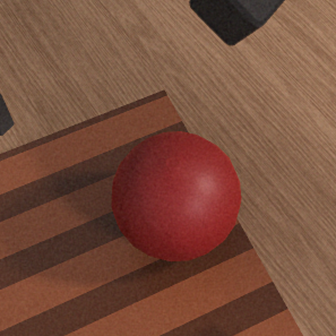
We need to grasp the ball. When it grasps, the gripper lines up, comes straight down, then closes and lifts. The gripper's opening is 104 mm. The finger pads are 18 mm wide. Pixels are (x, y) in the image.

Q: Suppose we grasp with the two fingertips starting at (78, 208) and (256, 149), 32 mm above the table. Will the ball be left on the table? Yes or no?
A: No
